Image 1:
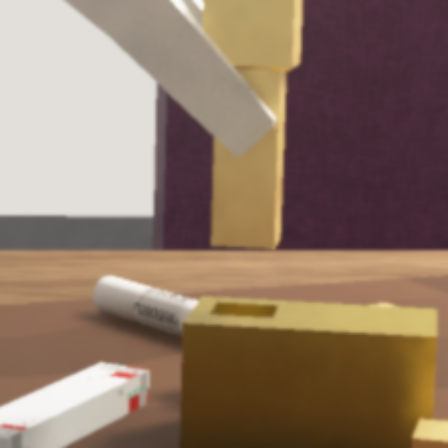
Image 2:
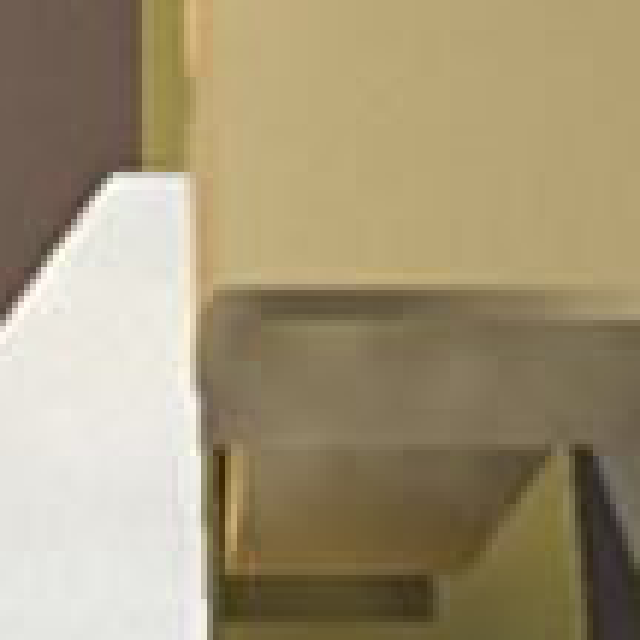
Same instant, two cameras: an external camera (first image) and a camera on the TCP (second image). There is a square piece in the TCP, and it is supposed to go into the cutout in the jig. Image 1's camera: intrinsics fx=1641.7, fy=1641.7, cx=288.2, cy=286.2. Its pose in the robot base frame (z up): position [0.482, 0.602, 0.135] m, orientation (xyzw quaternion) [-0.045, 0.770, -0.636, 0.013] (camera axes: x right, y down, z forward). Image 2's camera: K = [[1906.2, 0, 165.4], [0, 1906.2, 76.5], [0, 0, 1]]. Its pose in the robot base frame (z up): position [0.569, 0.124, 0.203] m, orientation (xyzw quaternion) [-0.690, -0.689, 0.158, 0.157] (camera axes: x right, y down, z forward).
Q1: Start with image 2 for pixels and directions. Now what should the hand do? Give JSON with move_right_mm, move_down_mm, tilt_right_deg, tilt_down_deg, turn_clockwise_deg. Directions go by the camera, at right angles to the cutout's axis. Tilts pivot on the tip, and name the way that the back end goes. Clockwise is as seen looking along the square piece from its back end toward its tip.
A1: {"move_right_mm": 0.0, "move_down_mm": -0.1, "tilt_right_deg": 0, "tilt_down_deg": 0, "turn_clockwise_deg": 0}
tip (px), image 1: [246, 242]
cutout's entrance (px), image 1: [244, 309]
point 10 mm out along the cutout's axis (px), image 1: [245, 276]
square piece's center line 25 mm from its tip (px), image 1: [248, 155]
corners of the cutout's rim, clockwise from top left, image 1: [217, 302], [278, 305], [272, 318], [208, 314]
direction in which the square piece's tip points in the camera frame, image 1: [-0.04, 0.98, 0.19]
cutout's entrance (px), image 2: [323, 514]
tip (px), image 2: [342, 458]
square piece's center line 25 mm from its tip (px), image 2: [374, 362]
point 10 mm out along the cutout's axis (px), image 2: [332, 487]
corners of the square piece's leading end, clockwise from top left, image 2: [225, 347], [450, 347], [465, 575], [229, 575]
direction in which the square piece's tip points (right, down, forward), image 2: [0.00, 0.43, 0.90]
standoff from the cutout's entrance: 20.0 mm
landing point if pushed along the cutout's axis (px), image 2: [323, 516]
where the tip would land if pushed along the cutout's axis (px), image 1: [244, 309]
